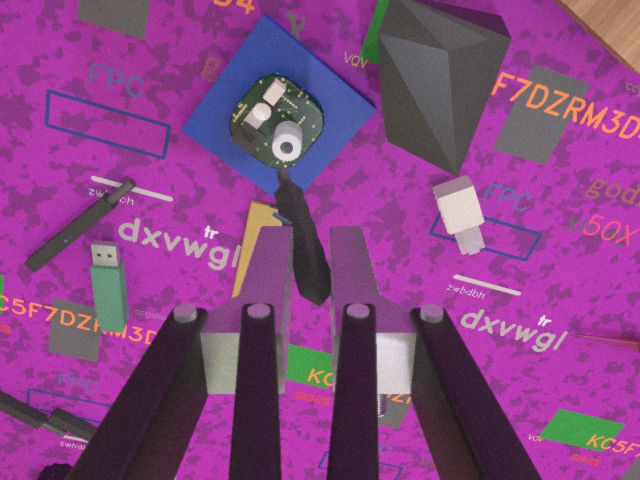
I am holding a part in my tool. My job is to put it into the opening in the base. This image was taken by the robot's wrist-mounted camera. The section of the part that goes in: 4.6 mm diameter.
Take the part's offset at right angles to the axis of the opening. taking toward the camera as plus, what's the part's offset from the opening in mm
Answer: -1 mm

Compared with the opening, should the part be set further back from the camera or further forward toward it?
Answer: Further forward

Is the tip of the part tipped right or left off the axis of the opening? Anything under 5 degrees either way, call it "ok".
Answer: left

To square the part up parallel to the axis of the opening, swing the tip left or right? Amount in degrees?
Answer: right, 10 degrees
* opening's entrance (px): [286, 147]
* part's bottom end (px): [282, 173]
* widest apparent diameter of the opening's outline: 13 px
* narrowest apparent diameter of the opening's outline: 12 px
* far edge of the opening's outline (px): [285, 154]
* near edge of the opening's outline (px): [287, 141]
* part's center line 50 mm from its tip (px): [303, 243]
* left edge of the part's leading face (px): [276, 173]
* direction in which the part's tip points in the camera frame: [-0.18, -0.50, 0.85]
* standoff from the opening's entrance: 22 mm
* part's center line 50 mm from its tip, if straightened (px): [272, 243]
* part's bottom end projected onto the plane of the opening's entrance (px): [285, 151]
